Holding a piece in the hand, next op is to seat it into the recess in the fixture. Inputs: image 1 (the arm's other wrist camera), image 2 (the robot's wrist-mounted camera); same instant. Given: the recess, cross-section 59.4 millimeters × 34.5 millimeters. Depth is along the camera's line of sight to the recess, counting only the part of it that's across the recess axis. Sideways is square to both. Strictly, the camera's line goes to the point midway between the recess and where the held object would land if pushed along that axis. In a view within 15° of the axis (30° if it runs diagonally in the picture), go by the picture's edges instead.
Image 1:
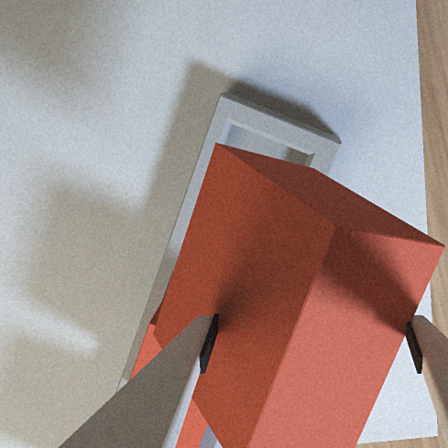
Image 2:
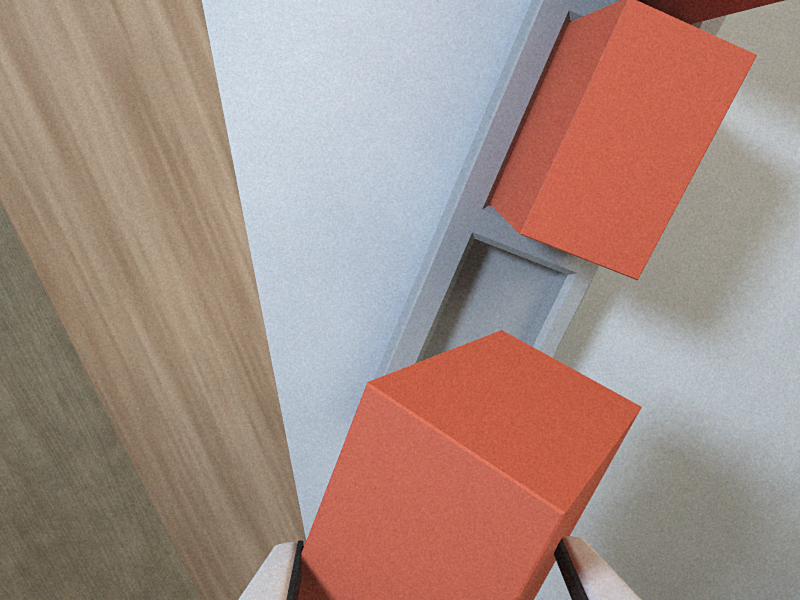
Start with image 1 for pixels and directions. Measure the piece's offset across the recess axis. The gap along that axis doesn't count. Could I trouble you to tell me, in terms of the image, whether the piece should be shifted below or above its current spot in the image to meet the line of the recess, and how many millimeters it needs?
Below, 5.5 mm
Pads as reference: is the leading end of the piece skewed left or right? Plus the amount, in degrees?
32° left
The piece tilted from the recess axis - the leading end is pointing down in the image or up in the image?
up
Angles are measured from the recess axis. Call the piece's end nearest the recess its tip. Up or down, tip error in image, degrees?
Up 10°
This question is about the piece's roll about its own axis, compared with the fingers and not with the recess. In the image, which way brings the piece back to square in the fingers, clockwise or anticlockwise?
anticlockwise
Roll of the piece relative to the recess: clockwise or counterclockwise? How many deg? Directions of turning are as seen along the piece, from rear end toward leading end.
1° counterclockwise
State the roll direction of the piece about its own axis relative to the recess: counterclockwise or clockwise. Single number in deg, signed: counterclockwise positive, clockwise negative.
+1
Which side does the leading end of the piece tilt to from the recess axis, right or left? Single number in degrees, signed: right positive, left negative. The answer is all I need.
-32
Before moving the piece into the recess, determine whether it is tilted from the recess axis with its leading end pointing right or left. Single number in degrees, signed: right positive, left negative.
-32
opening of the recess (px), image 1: [245, 205]
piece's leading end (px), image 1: [234, 248]
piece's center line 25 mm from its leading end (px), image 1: [275, 288]
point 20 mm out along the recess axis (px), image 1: [240, 217]
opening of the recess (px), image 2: [486, 336]
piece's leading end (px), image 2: [514, 472]
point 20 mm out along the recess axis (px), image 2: [496, 359]
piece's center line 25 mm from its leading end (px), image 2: [470, 515]
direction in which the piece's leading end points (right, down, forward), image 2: [0.52, -0.11, 0.85]
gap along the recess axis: 74.4 mm
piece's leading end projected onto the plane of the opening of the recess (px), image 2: [473, 351]
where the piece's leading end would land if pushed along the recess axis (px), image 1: [255, 192]
